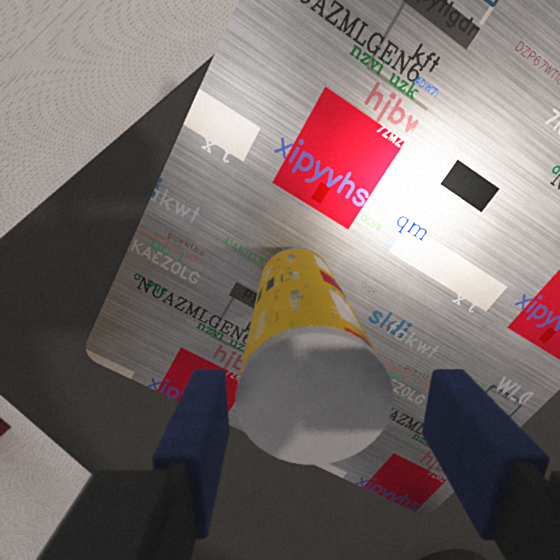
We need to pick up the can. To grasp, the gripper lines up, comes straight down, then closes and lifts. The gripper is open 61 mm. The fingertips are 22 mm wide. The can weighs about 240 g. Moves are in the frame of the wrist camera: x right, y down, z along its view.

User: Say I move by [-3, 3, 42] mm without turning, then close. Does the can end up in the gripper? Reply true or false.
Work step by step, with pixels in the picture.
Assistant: Open fingertips: [237, 370] and [374, 370]
Their height above the table: 101 mm
Way in: clear.
The fingers overlap it by 33 mm from their tips.
Width at the pads: 52 mm
Once gripped, the pads press on it head-on.
Weight: about 240 g
Center of mass: [301, 319], 9 mm horizontally from the middle of where it's gripped
The pads can hold that.
Answer: true

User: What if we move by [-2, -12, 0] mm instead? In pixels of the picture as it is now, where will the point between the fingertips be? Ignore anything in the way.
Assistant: [320, 363]

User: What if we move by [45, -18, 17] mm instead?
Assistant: [444, 335]
